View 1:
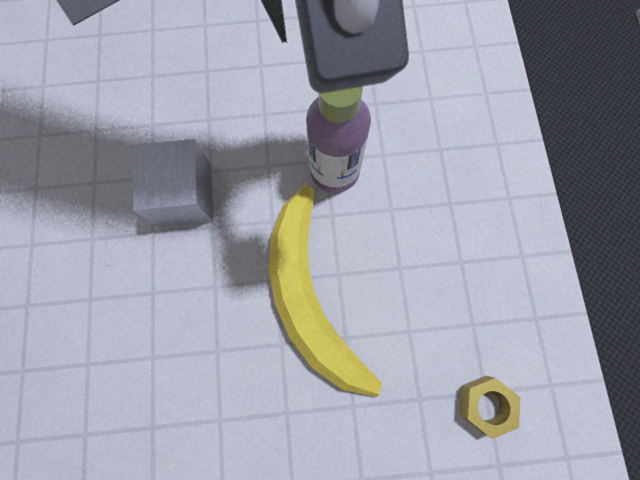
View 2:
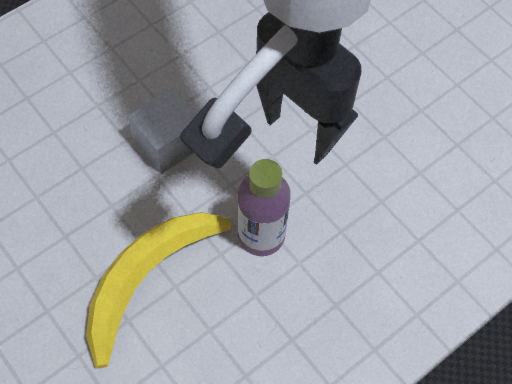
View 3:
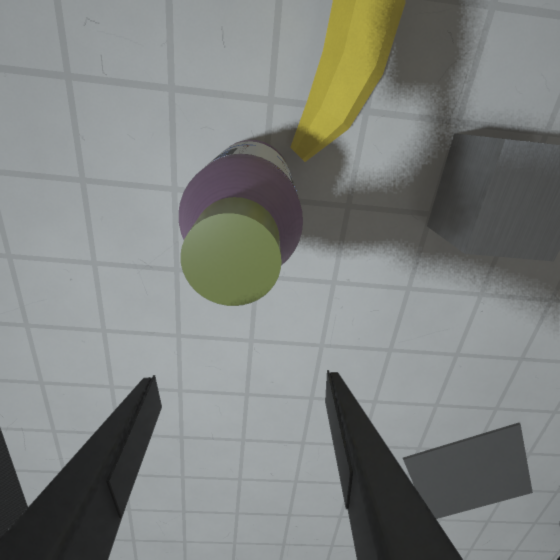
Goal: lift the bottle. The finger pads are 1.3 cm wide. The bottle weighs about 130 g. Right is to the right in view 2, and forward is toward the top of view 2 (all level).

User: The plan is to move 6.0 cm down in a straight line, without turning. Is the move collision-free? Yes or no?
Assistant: Yes
